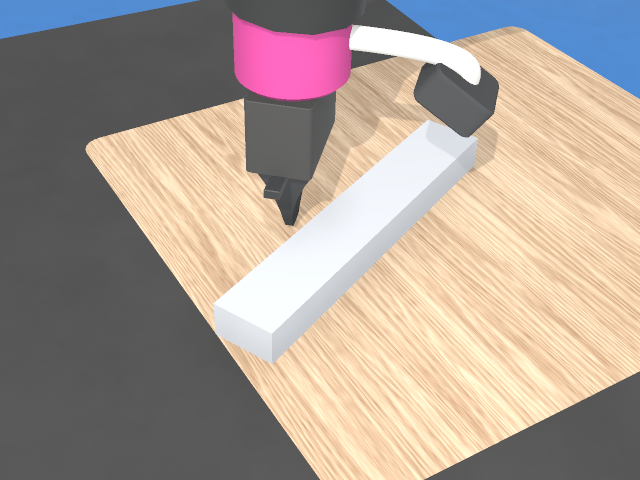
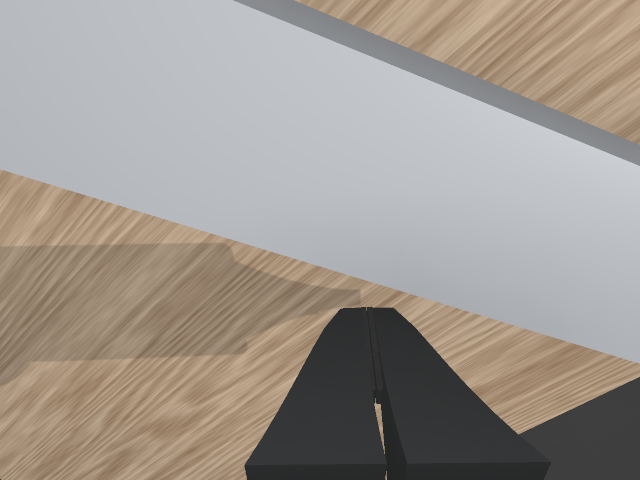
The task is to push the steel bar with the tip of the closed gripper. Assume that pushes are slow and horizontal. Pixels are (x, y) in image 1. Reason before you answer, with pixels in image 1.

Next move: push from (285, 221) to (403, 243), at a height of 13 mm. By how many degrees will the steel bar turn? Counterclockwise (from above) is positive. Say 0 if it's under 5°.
Center of mass: (360, 225)
Looking along the push, its line passes 11 mm right of the center of mass.
Pushing on the right turns it counterclockwise.
Answer: 25
